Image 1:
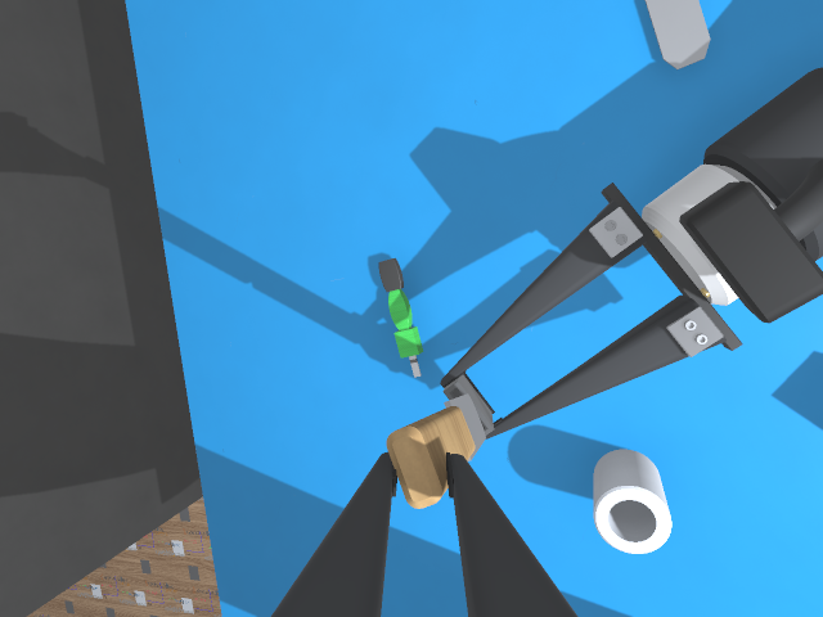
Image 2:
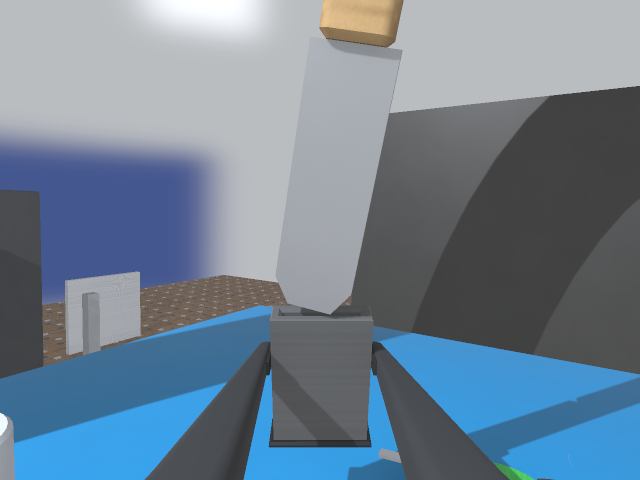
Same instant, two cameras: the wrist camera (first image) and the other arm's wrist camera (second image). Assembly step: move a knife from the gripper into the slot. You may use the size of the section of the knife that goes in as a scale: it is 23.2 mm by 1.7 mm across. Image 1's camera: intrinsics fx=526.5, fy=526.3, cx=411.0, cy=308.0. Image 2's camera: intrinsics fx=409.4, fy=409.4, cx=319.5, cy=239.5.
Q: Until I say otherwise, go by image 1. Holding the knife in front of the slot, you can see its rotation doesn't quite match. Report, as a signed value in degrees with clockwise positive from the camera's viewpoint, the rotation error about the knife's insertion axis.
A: +14 degrees

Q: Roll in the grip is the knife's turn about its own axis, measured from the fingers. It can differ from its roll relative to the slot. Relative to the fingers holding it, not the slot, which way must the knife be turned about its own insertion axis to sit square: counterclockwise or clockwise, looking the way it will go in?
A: Clockwise

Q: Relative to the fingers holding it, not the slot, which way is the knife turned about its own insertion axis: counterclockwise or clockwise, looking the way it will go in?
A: Counterclockwise

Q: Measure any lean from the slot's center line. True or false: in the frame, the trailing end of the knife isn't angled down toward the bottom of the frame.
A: True

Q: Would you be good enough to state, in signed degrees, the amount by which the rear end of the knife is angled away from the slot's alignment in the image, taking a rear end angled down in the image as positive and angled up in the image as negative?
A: -7°

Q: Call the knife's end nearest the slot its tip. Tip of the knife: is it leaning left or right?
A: Right.

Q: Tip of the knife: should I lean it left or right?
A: Left.

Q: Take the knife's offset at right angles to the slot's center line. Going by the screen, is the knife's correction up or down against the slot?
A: The correction is up on the screen.

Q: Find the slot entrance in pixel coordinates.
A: (468, 410)

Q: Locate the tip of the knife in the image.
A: (477, 414)

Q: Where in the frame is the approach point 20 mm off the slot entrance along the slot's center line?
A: (467, 419)

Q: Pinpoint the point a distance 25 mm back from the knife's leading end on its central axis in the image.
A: (471, 419)

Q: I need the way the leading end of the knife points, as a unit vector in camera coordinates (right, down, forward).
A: [0.22, 0.11, 0.97]

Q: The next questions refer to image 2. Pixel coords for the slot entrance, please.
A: (321, 312)

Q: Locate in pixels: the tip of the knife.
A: (308, 308)

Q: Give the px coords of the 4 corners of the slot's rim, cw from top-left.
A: (282, 309), (360, 309), (361, 314), (281, 314)

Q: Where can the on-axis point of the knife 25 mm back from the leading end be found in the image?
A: (322, 229)

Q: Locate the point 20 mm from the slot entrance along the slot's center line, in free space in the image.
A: (322, 251)

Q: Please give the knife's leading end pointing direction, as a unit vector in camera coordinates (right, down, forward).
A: [-0.17, 0.94, 0.30]

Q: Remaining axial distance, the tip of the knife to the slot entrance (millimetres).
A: 2.7 mm

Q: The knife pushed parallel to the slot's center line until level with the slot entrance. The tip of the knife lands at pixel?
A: (308, 316)

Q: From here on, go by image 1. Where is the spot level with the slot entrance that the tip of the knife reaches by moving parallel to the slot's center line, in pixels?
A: (477, 413)

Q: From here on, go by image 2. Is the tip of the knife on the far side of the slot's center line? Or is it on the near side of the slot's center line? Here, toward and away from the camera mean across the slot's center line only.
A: near side

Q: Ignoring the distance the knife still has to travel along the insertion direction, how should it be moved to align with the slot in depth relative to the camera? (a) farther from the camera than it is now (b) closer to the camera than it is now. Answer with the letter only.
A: a
